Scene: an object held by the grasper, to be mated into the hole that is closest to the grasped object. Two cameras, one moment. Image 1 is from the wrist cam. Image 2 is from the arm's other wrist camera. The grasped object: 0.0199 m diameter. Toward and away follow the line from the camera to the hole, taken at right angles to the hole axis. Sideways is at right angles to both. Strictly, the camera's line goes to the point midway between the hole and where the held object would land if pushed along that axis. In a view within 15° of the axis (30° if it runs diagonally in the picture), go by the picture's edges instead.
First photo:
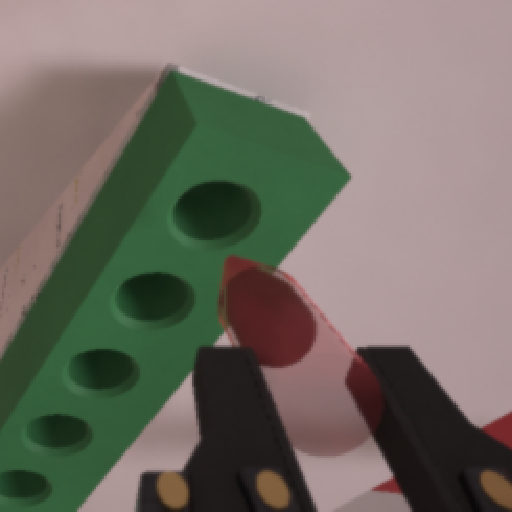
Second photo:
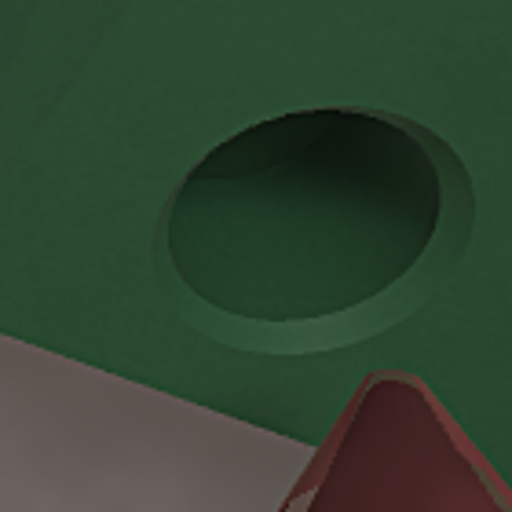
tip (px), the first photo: (232, 264)
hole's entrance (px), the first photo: (214, 216)
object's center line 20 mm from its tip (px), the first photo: (265, 313)
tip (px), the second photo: (394, 394)
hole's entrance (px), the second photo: (312, 234)
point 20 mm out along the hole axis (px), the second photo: (418, 421)
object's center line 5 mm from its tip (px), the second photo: (399, 443)
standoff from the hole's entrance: 16.8 mm
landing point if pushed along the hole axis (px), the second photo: (308, 240)
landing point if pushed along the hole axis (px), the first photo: (212, 215)

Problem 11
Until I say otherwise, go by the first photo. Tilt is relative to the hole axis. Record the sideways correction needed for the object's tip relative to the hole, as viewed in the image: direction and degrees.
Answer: Right, 7°

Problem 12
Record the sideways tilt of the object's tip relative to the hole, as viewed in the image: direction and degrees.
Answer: Left, 7°

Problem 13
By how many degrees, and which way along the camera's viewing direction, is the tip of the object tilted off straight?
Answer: 18° away from the camera

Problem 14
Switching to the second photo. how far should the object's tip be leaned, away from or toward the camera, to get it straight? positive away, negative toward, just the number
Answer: -11°

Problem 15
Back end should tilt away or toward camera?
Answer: away

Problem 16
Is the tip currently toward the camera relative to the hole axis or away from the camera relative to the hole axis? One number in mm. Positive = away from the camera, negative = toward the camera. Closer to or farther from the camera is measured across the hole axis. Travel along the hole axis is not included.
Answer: 0.4
